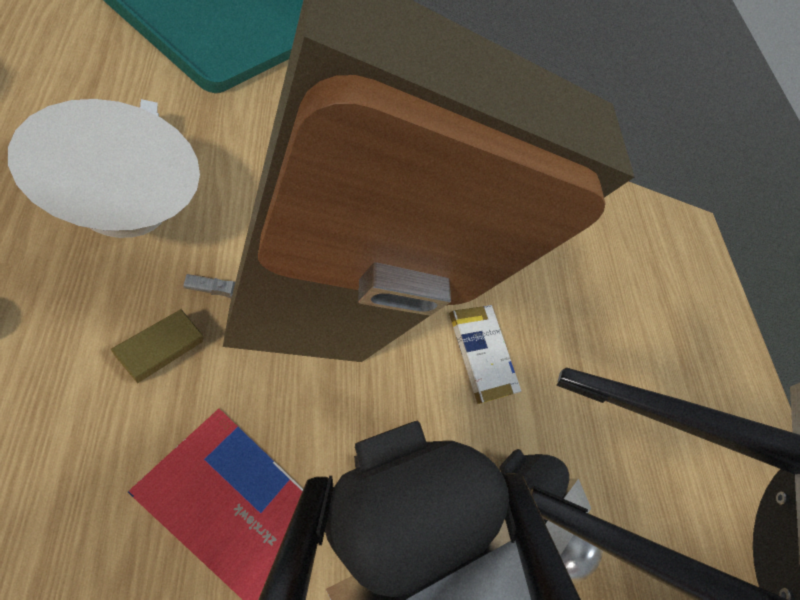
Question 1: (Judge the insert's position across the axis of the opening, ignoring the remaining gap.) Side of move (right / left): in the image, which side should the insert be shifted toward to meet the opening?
Right

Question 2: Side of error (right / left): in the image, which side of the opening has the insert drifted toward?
Left

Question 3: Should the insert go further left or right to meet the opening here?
right

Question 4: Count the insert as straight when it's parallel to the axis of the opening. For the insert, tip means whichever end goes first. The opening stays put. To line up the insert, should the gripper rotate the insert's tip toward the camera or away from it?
Rotate the tip 9° away from the camera.

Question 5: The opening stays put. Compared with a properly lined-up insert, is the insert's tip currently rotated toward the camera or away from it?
The tip is rotated 9° toward the camera.

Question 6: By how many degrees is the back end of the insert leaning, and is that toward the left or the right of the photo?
18°, toward the right.

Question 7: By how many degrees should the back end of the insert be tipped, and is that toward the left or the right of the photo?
18°, toward the left.

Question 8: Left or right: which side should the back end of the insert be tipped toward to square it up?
Left
